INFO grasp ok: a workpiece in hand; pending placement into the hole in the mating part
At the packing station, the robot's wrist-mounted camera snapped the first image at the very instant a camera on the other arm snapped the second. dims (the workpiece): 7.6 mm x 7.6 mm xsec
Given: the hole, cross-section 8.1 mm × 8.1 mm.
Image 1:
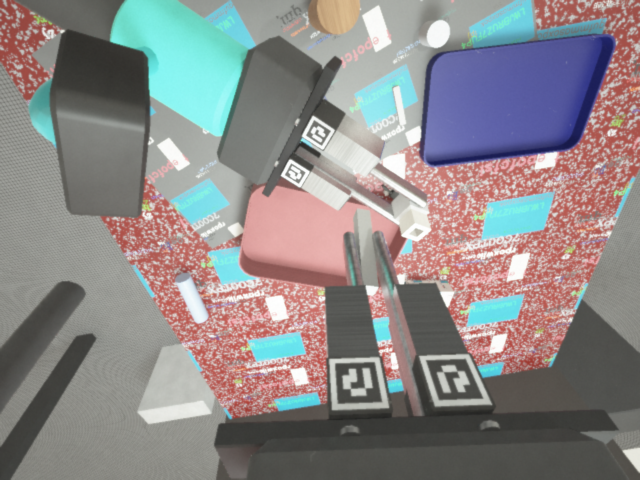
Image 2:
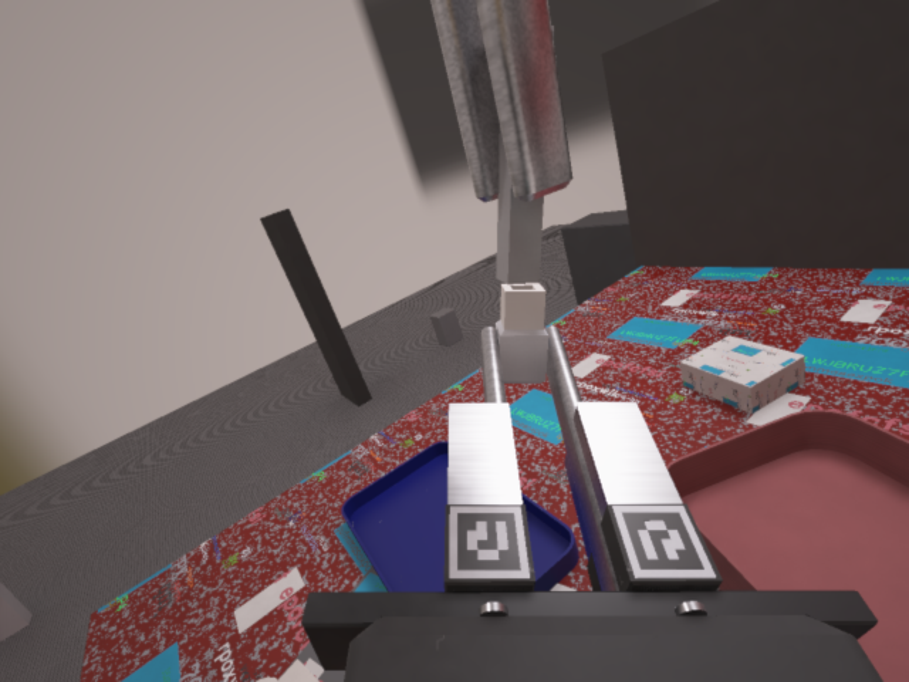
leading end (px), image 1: [361, 214]
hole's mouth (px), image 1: [416, 232]
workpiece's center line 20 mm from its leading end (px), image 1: [363, 241]
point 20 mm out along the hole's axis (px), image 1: [422, 257]
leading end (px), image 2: [517, 280]
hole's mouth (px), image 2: [522, 287]
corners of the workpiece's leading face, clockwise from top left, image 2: [496, 278], [525, 276], [539, 282], [507, 284]
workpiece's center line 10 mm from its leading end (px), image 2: [518, 236]
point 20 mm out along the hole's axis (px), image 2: [525, 228]
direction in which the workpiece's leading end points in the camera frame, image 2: [0.01, 0.94, 0.34]
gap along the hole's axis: 11.5 mm
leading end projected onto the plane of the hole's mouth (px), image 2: [515, 327]
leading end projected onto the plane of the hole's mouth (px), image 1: [359, 199]

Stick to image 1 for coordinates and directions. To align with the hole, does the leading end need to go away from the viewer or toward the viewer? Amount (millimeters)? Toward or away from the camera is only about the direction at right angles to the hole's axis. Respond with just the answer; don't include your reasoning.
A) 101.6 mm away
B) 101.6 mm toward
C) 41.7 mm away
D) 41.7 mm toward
C

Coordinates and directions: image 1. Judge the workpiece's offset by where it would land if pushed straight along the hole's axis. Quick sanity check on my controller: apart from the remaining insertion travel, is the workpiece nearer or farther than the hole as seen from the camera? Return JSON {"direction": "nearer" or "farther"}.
{"direction": "nearer"}

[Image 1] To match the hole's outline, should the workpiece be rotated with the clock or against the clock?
with

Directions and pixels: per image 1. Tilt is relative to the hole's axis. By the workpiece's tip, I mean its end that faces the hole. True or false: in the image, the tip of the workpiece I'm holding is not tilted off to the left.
True

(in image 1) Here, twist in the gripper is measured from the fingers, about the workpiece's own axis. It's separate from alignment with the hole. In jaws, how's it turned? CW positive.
+13.0°

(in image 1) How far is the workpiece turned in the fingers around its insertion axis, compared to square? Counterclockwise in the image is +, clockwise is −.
-13.0°

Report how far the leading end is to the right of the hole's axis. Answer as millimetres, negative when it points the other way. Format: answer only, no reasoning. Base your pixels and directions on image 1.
-29.8

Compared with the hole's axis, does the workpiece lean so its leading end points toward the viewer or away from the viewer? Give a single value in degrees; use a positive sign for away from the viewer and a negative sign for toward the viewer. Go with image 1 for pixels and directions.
1.7

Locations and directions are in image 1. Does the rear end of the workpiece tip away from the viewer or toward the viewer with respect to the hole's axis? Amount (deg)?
1.7° toward
